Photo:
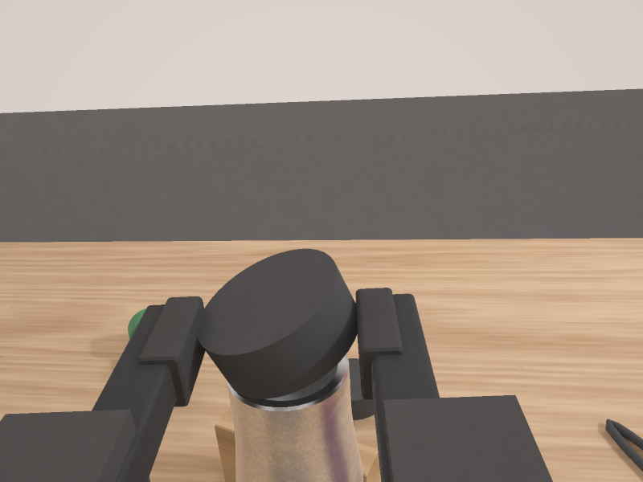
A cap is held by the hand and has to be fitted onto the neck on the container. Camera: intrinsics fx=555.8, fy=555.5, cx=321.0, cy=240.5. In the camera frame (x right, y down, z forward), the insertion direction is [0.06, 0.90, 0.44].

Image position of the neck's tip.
(287, 365)
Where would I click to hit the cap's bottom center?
(292, 340)
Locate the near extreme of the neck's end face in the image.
(291, 406)
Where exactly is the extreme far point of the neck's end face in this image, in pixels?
(284, 331)
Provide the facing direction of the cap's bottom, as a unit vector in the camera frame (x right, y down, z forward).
[0.40, 0.79, 0.47]
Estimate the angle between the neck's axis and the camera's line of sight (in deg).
52
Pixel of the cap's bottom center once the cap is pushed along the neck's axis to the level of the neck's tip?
(294, 364)
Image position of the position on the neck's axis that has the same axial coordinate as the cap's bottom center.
(284, 341)
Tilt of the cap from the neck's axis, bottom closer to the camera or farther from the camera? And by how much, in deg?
2° farther
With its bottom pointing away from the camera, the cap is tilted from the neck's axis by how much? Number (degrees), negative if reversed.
+2
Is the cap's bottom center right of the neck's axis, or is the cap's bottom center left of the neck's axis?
Right
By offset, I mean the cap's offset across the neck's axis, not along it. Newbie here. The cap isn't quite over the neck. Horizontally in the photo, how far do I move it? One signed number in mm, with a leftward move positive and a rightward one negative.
+1.8 mm
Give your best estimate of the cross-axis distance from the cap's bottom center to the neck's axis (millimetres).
1.8
